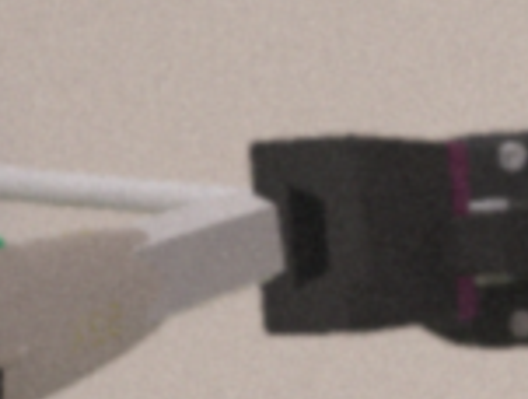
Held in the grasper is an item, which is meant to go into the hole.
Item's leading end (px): [266, 237]
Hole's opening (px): [308, 236]
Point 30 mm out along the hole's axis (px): [109, 244]
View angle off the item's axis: 37°
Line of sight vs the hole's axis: 34°
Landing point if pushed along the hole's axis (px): [329, 235]
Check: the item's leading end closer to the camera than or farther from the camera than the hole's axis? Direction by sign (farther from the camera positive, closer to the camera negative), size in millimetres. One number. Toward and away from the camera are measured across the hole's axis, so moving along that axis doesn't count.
-2.5
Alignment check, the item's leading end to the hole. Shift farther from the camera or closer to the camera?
Farther
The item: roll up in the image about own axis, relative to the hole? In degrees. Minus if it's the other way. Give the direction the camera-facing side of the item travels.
-3
